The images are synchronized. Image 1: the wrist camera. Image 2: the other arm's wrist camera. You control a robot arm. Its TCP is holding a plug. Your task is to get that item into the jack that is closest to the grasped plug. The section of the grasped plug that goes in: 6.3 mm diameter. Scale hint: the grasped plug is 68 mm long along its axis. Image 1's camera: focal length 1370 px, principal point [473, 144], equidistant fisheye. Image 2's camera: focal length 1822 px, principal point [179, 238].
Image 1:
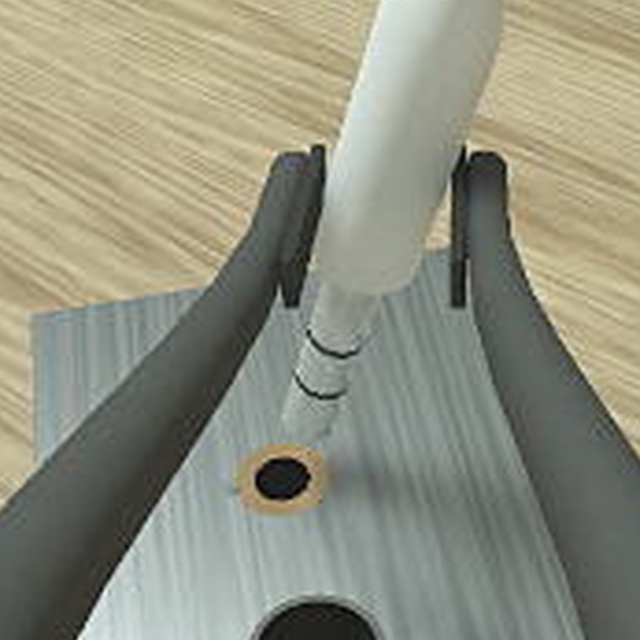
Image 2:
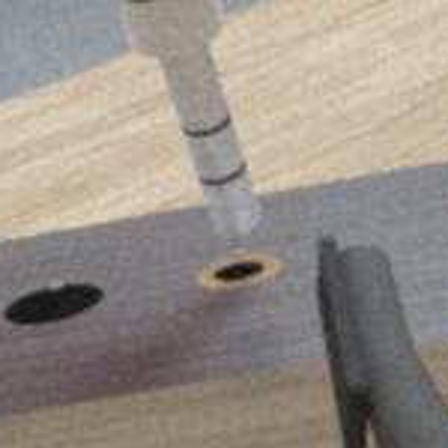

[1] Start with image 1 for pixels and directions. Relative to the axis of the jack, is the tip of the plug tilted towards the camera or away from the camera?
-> away
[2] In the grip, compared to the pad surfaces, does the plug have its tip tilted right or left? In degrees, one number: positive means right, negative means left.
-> -17
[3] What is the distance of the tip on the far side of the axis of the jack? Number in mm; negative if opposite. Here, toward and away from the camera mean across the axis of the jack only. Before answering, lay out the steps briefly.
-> Image 1: tip at [306, 425], jack at [282, 479]
Image 2: tip at [239, 225], jack at [239, 271]
Let g be the gap along the axis, d the offset away from image 1's camera, and s the offset to the right in image 1
s ≈ 4.0 mm
In image 1 it looks 5.9 mm out along the axis: 0.62 g + 0.79 d - 0.01 s = 5.9
In image 2 it looks 5.9 mm out along the axis: 0.94 g - 0.03 d - 0.35 s = 5.9
Solving: g = 7.8 mm, d = 1.4 mm
Final answer: +1.4
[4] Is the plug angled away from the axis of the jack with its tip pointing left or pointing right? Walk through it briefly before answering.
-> Tip at [306, 425]
50 mm back along its center line: [412, 108]
If it were straight, that would be at [260, 88]
The difference has a component of 146.9 px right
At about 10.42 px/mm, that's 146.9 / 10.42 = 14.1 mm
Its upper end leans asin(14.1 / 50) = 16° that way, so its tip points left
Final answer: left
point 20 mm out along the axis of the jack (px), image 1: [263, 371]
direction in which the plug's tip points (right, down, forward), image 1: [-0.28, 0.74, 0.61]
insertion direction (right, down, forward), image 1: [0.01, 0.78, 0.62]
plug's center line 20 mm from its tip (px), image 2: [199, 99]
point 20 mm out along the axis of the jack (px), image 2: [211, 130]
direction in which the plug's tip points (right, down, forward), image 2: [0.27, 0.78, 0.57]
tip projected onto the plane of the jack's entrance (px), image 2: [249, 280]
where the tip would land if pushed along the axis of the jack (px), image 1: [312, 464]
